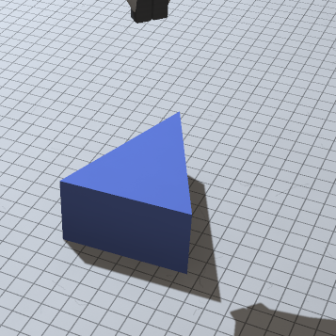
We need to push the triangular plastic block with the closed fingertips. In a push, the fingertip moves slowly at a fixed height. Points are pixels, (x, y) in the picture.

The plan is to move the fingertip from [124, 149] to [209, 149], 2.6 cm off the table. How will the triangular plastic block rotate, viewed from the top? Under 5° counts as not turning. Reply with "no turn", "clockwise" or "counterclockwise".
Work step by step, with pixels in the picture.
In the picture, it goes mostly right.
The center of mass is at [143, 196]. Projected to the push's height, it's at [143, 190].
The push's line passes above the center of mass.
Pushing right, above the center of mass, turns it clockwise.
Answer: clockwise
